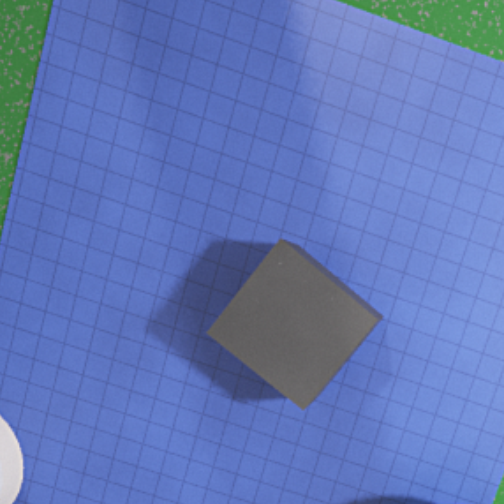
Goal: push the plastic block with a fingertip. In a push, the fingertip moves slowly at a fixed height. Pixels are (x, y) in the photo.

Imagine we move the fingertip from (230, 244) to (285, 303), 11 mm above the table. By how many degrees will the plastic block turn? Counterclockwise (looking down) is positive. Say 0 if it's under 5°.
0
